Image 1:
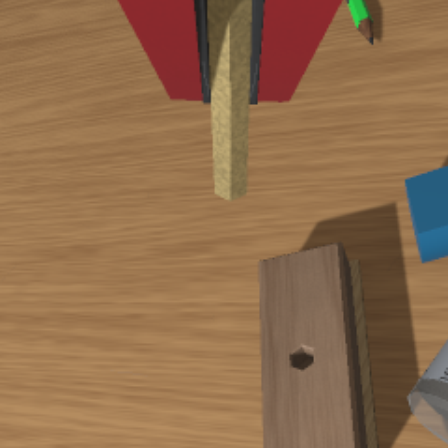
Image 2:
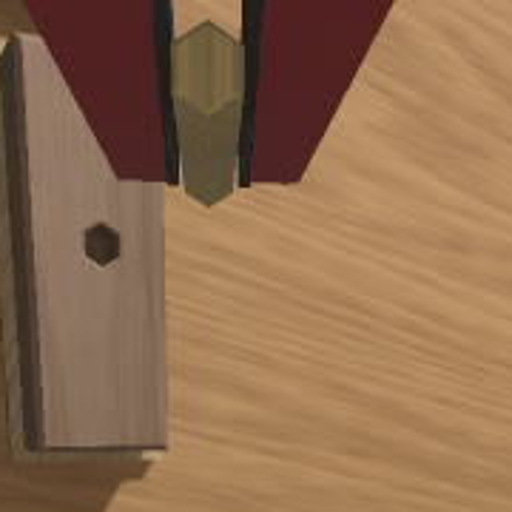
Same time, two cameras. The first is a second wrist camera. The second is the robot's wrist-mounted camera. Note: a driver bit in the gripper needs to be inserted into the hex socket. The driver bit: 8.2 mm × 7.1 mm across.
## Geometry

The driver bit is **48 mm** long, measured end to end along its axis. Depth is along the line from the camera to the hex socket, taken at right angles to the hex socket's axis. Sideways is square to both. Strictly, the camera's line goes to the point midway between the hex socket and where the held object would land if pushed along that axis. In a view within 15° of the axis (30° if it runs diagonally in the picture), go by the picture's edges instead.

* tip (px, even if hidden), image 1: (230, 188)
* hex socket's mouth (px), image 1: (302, 357)
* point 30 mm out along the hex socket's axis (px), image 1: (275, 313)
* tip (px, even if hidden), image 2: (208, 178)
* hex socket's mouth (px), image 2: (101, 245)
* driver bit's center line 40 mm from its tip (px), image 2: (207, 92)
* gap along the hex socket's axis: 80.5 mm
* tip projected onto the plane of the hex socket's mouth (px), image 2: (77, 249)
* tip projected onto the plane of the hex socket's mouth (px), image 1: (317, 351)
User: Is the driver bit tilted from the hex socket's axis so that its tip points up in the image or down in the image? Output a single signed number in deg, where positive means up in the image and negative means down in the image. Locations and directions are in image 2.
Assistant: -10
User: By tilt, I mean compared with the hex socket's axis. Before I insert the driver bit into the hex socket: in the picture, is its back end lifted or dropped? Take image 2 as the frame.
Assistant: Lifted
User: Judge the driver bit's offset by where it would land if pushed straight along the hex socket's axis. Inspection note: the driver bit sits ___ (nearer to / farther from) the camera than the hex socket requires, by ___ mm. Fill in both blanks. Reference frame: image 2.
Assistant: Nearer to, 5.5 mm
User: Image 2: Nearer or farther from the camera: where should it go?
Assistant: farther
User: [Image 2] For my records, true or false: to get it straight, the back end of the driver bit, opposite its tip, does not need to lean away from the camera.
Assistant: False
